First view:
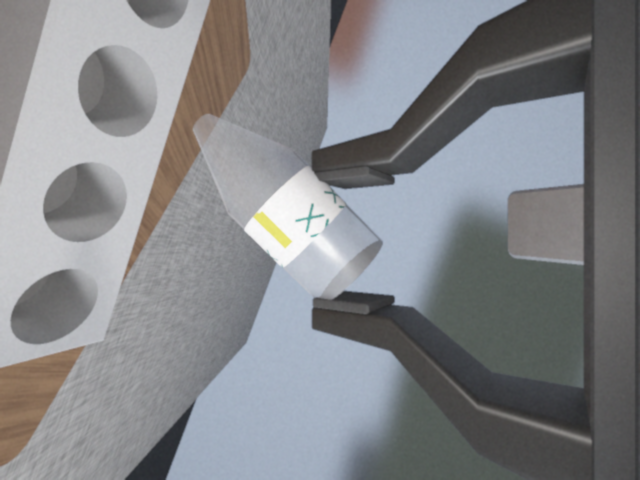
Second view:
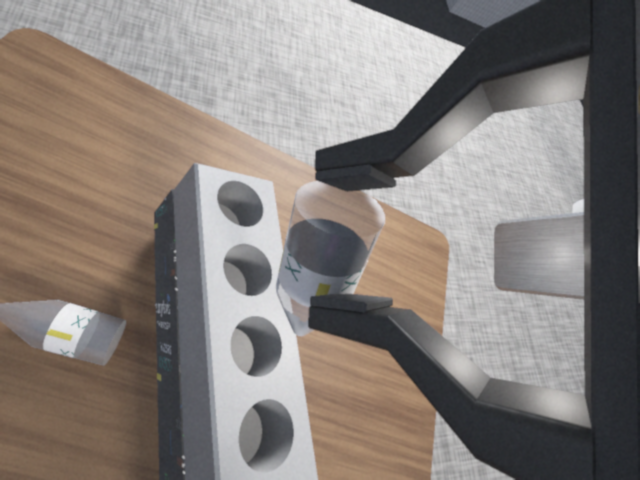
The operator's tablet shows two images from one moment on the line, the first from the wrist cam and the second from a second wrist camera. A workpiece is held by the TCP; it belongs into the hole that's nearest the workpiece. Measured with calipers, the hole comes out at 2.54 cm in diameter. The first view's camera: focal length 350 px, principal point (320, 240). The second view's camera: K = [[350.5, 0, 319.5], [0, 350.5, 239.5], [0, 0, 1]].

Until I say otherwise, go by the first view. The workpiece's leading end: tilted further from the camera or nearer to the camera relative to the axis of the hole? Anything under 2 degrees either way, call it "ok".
Nearer

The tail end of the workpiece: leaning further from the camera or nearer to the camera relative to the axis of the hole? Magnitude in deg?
17 degrees further

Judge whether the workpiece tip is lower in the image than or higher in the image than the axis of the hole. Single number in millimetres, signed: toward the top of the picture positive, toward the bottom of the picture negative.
-0.9

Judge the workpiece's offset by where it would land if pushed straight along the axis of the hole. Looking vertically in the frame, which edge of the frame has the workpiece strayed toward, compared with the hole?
The bottom edge

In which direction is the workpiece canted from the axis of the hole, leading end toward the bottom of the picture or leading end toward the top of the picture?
Up

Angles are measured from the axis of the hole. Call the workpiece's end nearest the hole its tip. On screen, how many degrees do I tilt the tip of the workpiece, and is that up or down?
27°, down
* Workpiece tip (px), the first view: (201, 122)
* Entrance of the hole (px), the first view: (121, 93)
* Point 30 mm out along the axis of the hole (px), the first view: (200, 118)
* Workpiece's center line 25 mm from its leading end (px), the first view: (269, 189)
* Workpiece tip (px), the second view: (300, 328)
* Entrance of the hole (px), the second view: (257, 345)
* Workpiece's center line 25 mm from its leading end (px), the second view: (314, 284)
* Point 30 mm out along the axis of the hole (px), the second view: (299, 331)
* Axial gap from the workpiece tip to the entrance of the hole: 30.9 mm
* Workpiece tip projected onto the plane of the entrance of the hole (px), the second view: (257, 343)
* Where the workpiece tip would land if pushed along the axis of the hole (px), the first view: (121, 96)

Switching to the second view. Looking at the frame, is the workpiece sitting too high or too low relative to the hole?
Too high

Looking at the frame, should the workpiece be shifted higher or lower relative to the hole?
Lower
